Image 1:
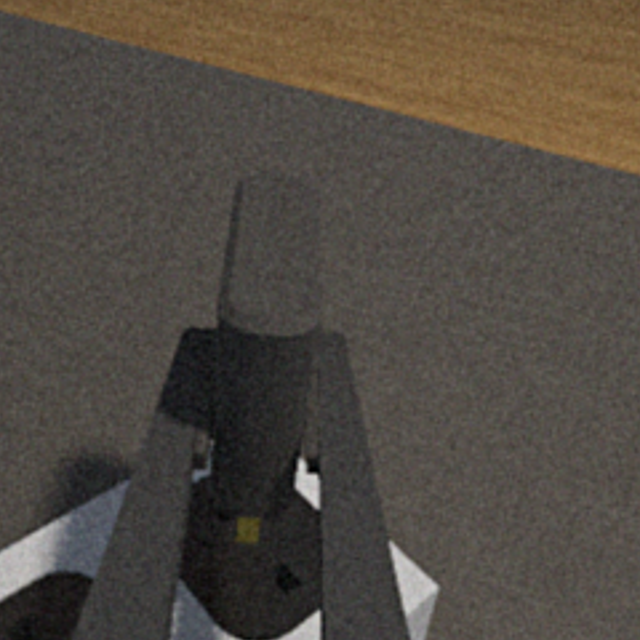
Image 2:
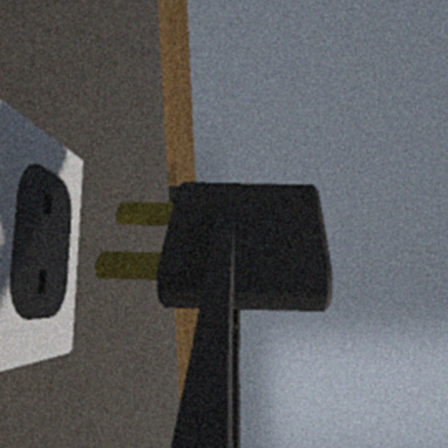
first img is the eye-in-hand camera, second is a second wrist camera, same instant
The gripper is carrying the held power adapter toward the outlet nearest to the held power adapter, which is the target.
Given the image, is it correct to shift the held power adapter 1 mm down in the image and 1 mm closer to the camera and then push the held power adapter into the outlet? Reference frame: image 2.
No. Tilt the held power adapter's tail end 3 deg up in the image, pivoting on its tip. Roll it 41 deg counterclockwise, as seen from its tail end. Then make that move, and push it straight in.
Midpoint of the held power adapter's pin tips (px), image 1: [250, 483]
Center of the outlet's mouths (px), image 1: [251, 541]
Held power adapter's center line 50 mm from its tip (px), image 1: [269, 290]
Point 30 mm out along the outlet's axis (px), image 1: [252, 449]
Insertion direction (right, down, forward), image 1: [-0.04, 0.80, 0.60]
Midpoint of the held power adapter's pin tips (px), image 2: [108, 237]
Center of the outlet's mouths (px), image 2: [45, 242]
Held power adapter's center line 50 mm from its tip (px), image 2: [284, 241]
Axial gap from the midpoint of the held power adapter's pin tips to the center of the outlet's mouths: 18 mm
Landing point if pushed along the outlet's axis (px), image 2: [46, 238]
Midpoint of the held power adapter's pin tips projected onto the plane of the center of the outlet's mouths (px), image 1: [250, 536]

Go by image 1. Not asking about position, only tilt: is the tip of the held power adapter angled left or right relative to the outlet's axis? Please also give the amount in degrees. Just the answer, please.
Left, 3 deg

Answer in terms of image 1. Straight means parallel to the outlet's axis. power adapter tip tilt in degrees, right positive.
-3
